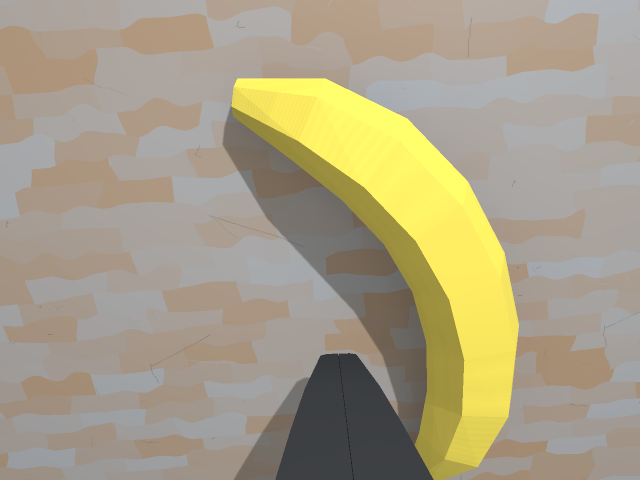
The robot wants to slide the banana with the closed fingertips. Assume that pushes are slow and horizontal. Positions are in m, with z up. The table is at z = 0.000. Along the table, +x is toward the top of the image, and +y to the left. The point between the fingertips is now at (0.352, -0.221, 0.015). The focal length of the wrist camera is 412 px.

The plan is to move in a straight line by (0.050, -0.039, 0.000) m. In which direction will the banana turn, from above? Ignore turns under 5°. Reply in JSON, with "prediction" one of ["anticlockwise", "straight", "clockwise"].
{"prediction": "clockwise"}

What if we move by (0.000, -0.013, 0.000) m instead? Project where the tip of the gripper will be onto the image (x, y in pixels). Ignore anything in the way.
(375, 359)

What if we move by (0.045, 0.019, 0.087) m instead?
(240, 428)
